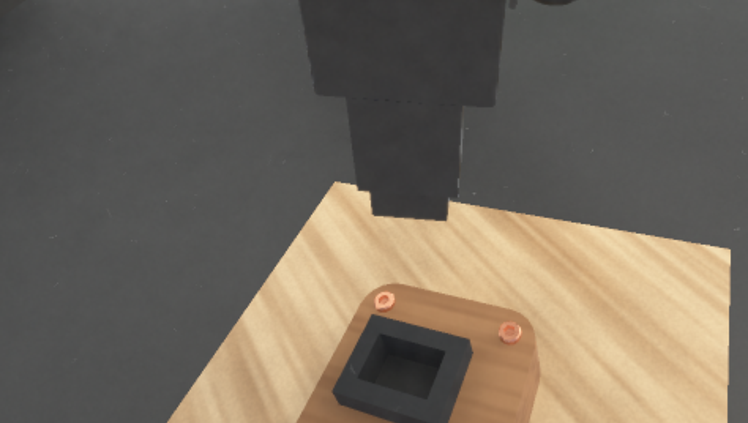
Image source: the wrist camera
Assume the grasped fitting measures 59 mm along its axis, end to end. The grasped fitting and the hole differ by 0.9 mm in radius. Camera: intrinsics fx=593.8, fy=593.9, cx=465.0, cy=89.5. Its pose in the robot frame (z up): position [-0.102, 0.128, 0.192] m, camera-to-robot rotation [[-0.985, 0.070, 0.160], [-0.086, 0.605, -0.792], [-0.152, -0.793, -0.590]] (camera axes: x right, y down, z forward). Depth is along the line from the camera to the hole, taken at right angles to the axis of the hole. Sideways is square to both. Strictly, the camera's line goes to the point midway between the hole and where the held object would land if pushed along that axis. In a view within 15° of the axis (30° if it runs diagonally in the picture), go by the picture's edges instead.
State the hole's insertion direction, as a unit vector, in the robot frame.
[0.00, 0.00, -1.00]

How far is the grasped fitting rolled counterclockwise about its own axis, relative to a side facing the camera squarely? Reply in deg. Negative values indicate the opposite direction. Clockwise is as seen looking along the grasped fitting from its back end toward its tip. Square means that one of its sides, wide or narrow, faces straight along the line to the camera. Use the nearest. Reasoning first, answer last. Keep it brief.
Across its tip, its midline runs from (378, 198) to (447, 204)
Square to the camera, that would run from (377, 203) to (447, 199)
So it's rolled about 9° clockwise
=> -9

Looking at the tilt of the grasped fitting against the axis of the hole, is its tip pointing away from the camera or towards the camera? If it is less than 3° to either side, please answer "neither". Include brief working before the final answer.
Tip at (412, 201)
30 mm back along its center line: (408, 68)
If it were straight, that would be at (370, 60)
The difference has a component of 16.1 px towards the camera
At about 3.77 px/mm, that's 16.1 / 3.77 = 4.3 mm
Its back end leans asin(4.3 / 30) = 8° that way, so its tip points away from the camera
=> Away

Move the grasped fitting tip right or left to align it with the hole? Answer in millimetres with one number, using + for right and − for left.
-11.5

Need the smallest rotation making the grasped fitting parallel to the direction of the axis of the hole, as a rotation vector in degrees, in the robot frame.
[4, 11, 0]

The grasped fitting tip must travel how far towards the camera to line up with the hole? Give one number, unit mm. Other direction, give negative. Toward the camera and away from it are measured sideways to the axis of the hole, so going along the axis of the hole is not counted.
+8.7

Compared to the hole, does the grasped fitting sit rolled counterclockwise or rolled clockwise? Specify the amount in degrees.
16° counterclockwise

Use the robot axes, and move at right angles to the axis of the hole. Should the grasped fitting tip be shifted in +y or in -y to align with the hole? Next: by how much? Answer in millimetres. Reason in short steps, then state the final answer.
Move right ≈ -11.5 mm, along [-0.90, -0.43, 0.00]
Move away from the camera ≈ -8.7 mm, along [0.43, -0.90, 0.00]
y: -11.5 × -0.43 + -8.7 × -0.9 = 12.8 mm
=> 12.8 mm +y

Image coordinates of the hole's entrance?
(401, 364)

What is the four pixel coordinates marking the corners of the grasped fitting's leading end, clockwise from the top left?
(381, 182), (449, 187), (445, 221), (374, 215)

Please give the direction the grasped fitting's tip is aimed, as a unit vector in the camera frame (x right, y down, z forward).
[-0.04, 0.75, 0.66]

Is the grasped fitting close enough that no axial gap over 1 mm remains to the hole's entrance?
No

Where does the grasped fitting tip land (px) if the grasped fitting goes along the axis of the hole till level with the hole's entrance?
(443, 304)
